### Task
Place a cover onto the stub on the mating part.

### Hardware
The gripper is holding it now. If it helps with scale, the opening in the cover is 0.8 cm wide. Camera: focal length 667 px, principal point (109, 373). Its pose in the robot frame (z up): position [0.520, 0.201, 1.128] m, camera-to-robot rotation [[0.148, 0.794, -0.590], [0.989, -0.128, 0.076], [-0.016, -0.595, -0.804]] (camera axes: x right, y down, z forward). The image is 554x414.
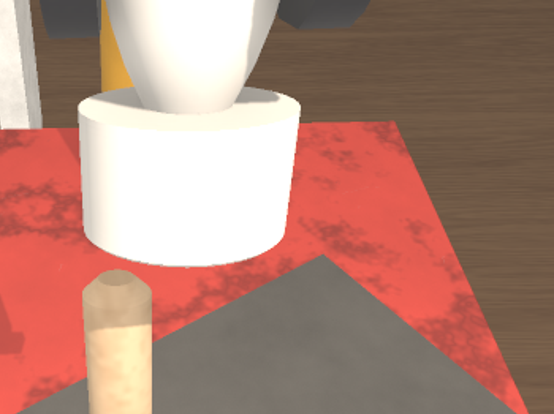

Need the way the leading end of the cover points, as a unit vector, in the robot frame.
[0.34, -0.04, -0.94]
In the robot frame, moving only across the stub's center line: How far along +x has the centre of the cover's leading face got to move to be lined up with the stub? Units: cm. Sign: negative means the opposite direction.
-0.97
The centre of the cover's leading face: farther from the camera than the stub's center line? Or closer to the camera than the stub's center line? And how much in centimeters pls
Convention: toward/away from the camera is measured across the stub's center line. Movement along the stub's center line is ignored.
0.93 cm closer
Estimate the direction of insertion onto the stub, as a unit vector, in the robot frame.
[0.33, -0.03, -0.94]
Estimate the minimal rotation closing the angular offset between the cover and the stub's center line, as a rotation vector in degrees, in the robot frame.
[1, 0, 0]
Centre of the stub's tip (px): (116, 277)
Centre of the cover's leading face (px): (182, 227)
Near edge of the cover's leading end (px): (188, 269)
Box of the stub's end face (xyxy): [97, 269, 134, 285]
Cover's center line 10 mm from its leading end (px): (187, 102)
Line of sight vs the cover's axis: 69°
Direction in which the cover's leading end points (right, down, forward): [0.02, 0.83, 0.55]
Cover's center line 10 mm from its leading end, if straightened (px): (185, 102)
